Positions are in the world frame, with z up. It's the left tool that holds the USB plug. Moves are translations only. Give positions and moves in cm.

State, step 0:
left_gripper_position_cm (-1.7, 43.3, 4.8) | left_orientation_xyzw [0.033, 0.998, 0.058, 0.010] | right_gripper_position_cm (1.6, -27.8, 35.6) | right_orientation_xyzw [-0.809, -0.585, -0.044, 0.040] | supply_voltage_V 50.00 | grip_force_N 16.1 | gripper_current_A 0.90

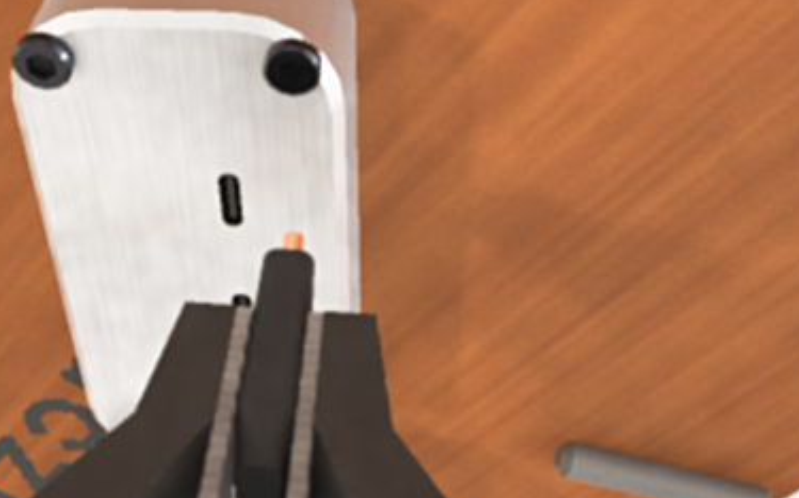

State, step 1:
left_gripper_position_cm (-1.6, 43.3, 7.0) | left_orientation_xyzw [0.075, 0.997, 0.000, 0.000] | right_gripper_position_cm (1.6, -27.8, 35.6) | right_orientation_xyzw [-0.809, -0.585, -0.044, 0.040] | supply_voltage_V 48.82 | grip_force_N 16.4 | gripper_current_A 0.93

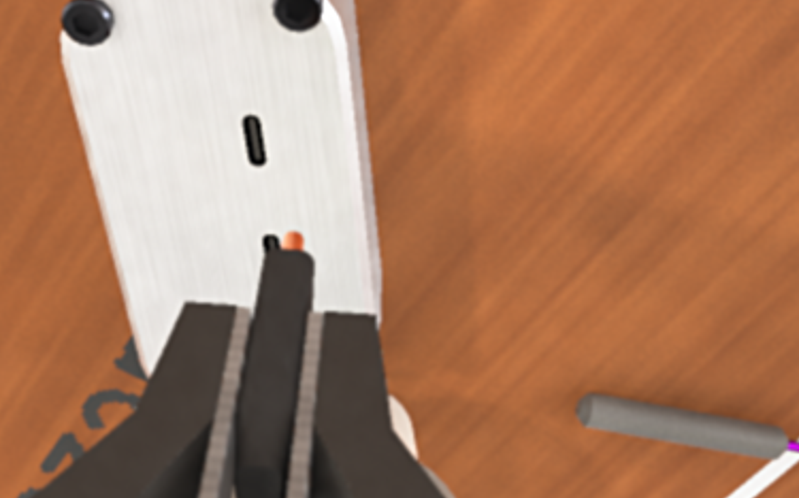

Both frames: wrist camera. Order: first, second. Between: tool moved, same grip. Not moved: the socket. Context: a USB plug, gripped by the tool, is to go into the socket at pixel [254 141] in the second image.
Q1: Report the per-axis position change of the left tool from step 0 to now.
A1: (0.1, 0.0, 2.2)

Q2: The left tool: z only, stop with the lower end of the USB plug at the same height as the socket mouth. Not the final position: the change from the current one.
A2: (0.0, 0.0, -3.0)

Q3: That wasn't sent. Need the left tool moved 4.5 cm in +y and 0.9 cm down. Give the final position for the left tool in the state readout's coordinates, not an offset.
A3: (-1.6, 47.8, 6.1)

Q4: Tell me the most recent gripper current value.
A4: 0.93 A
